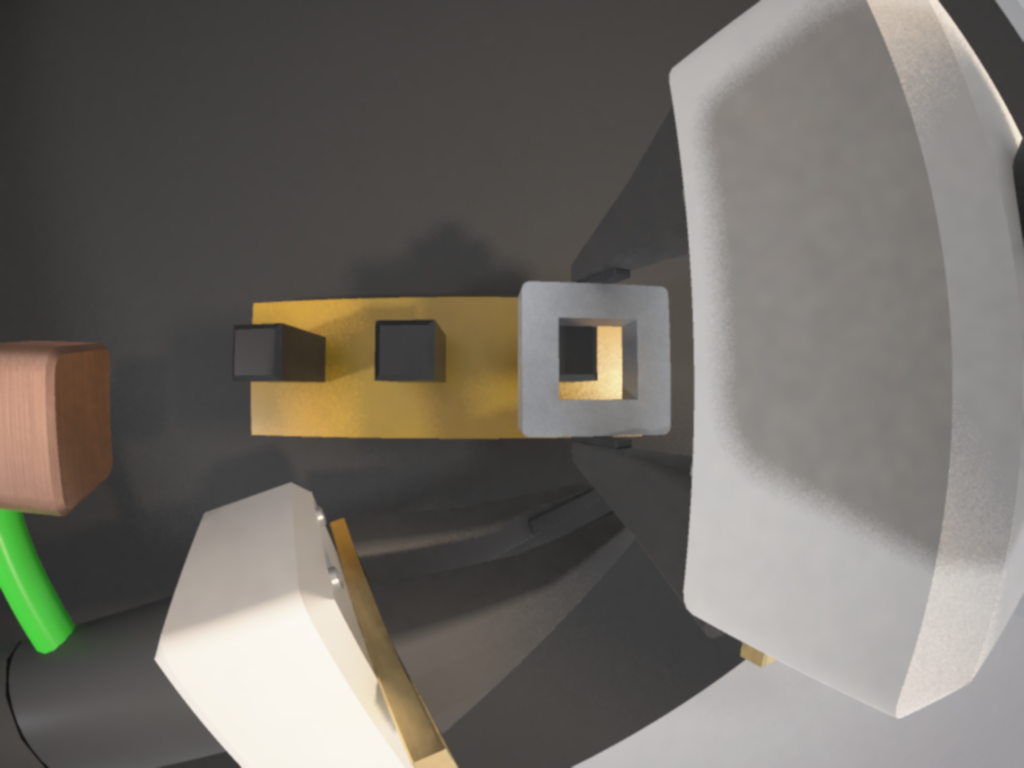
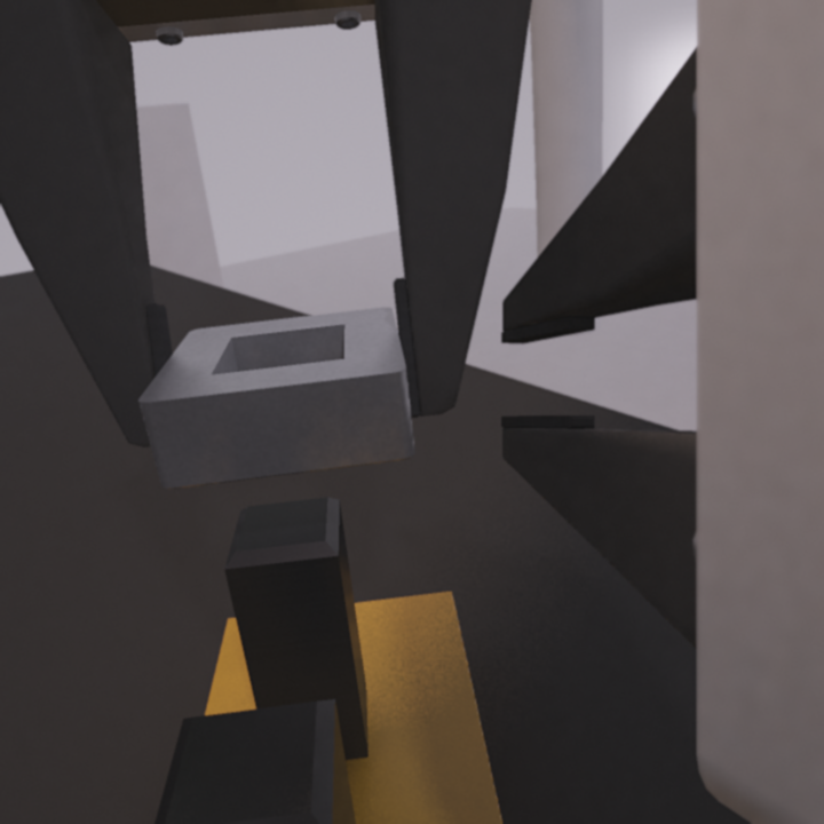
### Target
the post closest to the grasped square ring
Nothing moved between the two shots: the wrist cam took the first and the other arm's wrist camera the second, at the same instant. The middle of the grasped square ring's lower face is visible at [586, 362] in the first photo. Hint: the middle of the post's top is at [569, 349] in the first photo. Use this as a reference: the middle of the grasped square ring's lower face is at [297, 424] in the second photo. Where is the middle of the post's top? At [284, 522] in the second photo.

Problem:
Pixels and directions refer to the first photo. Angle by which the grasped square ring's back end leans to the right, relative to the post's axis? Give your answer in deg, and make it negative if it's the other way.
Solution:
0

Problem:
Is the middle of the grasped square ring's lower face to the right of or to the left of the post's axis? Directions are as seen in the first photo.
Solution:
right

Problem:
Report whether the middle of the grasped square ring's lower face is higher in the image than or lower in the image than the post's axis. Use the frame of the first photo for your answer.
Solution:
lower
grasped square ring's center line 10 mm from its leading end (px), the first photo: [595, 360]
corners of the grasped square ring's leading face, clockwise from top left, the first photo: [517, 293], [649, 297], [651, 430], [517, 432]
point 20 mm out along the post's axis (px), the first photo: [582, 344]
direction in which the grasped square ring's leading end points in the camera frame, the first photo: [-0.06, 0.01, 1.00]
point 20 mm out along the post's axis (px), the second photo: [266, 422]
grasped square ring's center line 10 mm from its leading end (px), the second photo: [287, 370]
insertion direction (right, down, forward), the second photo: [0.09, 0.92, 0.39]
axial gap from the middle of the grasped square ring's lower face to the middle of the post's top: 18.4 mm
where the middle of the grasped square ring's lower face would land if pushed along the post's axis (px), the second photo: [311, 514]
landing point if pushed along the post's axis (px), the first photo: [574, 365]
